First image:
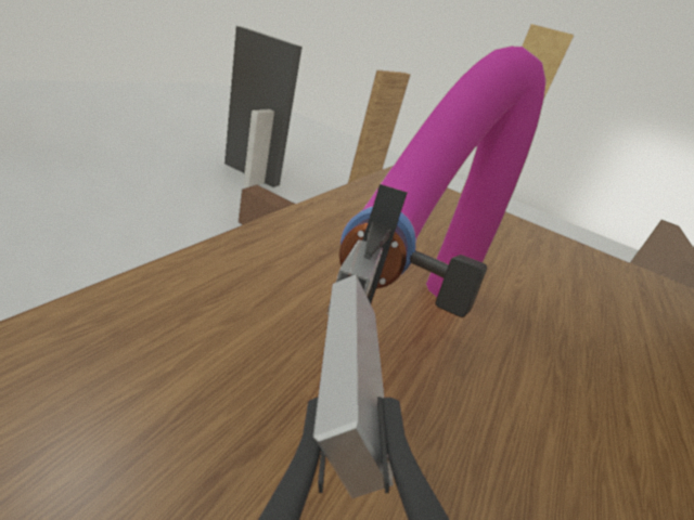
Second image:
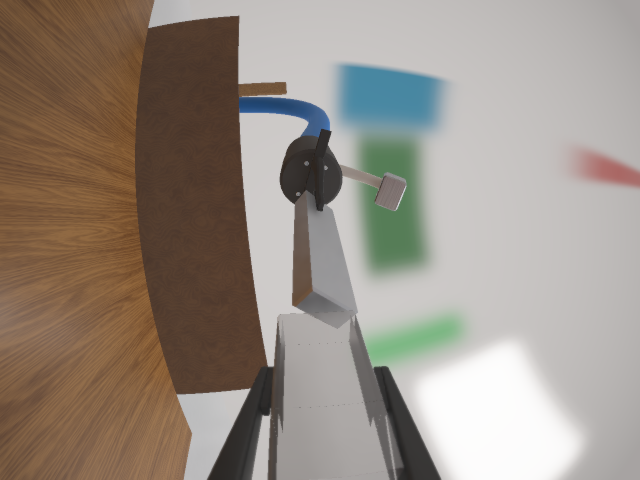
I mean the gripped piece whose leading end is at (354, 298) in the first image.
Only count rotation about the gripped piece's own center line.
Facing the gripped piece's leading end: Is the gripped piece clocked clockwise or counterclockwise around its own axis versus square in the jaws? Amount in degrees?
clockwise, 24.3 degrees
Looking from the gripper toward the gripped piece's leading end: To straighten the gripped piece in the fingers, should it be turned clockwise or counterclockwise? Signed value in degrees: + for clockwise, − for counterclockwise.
24.3
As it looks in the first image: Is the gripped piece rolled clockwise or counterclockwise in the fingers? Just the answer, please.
counterclockwise
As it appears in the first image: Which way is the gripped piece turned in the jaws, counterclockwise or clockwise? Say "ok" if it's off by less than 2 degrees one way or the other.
counterclockwise
